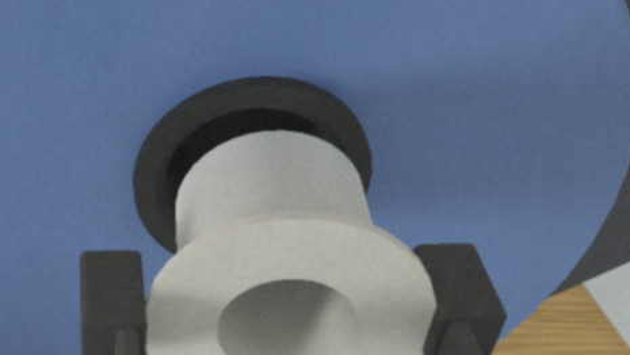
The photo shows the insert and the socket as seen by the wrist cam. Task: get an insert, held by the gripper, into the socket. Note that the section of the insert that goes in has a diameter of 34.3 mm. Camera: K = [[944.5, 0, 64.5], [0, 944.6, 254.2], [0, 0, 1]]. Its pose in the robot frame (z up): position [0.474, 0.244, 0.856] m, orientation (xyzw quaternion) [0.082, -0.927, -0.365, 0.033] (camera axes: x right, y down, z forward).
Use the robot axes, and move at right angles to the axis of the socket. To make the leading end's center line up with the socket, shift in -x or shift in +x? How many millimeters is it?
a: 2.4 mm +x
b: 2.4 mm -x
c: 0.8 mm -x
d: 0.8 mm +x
c
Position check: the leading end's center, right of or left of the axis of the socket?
right
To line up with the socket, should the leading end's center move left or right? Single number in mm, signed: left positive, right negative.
+2.1
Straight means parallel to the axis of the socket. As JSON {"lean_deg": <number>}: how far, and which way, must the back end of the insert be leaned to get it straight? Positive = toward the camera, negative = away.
{"lean_deg": -2}
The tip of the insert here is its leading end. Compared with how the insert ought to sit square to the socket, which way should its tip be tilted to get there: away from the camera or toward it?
Toward it
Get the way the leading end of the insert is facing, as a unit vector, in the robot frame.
[-0.07, 0.01, -1.00]
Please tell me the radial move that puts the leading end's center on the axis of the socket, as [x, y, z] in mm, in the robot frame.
[-0.8, 6.0, 0.0]
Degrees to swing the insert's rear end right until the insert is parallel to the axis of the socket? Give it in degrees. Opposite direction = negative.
+3
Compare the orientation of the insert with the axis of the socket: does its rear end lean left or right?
left
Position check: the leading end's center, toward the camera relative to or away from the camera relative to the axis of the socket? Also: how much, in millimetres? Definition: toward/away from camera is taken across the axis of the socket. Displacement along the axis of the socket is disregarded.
5.6 mm toward
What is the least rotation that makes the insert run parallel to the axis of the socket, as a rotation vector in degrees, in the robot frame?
[-1, -4, 0]
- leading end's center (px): [268, 207]
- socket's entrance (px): [251, 186]
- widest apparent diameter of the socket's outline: 177 px
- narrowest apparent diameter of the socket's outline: 132 px
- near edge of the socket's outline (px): [235, 117]
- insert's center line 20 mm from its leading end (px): [279, 280]
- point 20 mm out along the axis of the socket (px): [267, 253]
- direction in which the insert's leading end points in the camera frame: [0.07, -0.66, 0.75]
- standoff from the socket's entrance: 13.8 mm
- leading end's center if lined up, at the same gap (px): [262, 231]
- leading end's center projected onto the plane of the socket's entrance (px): [257, 162]
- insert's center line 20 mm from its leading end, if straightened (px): [286, 282]
